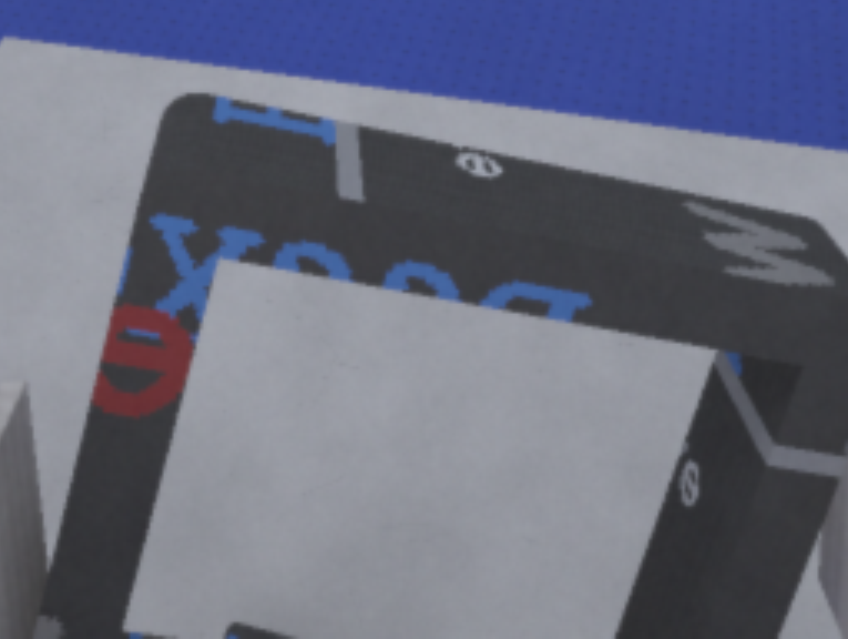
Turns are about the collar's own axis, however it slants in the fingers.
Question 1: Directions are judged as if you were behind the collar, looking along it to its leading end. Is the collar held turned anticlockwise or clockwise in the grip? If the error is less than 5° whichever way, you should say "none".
Clockwise
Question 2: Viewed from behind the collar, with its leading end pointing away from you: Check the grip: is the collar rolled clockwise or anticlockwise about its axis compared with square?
Clockwise
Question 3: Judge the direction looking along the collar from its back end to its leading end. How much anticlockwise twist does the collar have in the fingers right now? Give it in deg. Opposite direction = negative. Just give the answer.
-17
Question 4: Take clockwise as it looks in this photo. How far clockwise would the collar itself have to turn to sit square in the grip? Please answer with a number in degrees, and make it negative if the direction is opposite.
-17
